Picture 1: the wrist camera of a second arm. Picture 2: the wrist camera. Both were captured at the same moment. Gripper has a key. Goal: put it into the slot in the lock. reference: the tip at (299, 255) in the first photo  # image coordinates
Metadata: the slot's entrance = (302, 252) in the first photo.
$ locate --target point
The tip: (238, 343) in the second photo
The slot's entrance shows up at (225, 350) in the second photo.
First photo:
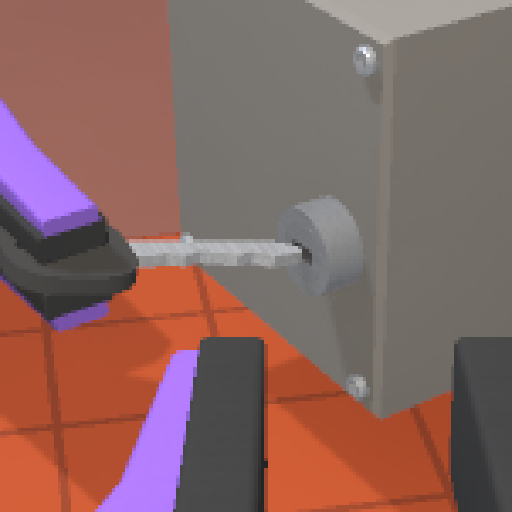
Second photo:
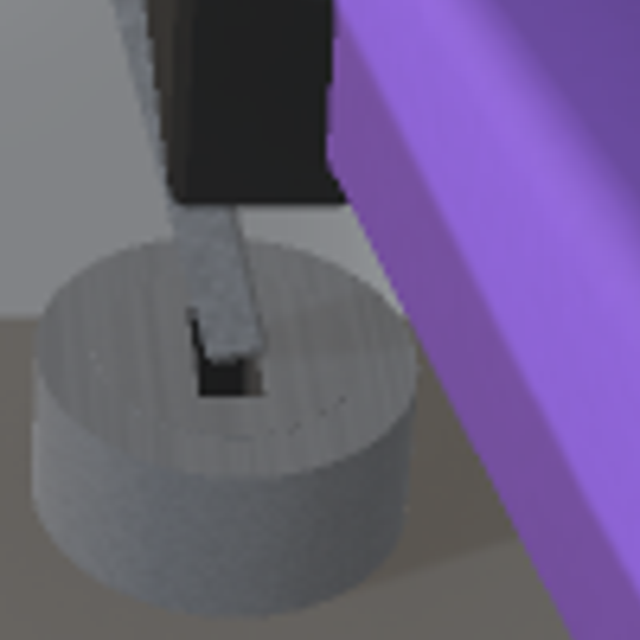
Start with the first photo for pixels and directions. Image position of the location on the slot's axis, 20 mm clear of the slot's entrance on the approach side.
(210, 284)
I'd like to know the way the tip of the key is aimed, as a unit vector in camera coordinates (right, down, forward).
[0.90, -0.05, 0.43]
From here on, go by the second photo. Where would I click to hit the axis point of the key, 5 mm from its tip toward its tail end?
(219, 271)
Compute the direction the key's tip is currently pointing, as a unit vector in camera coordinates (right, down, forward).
[0.23, 0.78, 0.58]
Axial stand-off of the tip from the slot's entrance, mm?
0.6 mm
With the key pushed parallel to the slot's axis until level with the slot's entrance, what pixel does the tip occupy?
(238, 354)
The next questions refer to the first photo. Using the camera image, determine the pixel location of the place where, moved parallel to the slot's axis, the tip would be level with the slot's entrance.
(301, 254)
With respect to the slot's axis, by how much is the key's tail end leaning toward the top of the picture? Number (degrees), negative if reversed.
+17
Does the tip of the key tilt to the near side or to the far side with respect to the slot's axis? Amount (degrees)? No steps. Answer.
Near side, 1°
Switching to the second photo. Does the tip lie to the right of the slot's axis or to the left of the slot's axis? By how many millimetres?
Right, 0.6 mm
